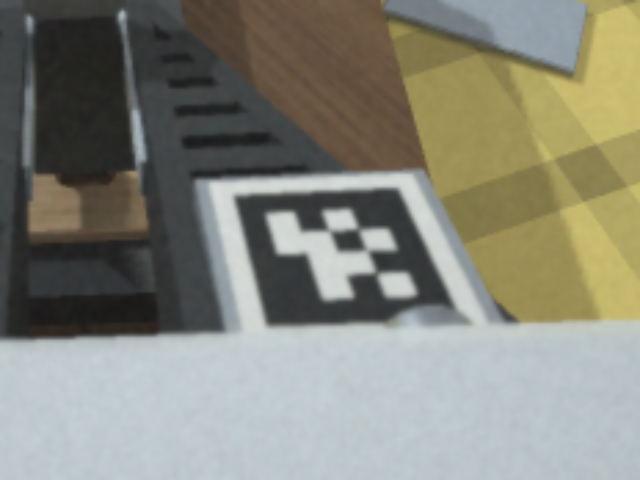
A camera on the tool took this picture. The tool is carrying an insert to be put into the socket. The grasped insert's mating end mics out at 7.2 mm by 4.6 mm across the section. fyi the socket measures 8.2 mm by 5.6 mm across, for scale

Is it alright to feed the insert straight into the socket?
Yes. It's lined up and straight, so guide it straight in.
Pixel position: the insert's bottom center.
[84, 167]
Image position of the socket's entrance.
[84, 167]
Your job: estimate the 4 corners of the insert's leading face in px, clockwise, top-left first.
[65, 157], [102, 155], [104, 178], [66, 179]
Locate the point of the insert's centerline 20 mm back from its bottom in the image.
[81, 107]
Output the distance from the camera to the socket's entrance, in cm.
14.2 cm
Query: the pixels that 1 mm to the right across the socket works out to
6.6
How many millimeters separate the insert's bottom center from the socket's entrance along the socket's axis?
0 mm
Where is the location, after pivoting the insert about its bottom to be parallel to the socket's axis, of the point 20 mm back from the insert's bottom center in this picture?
[81, 107]
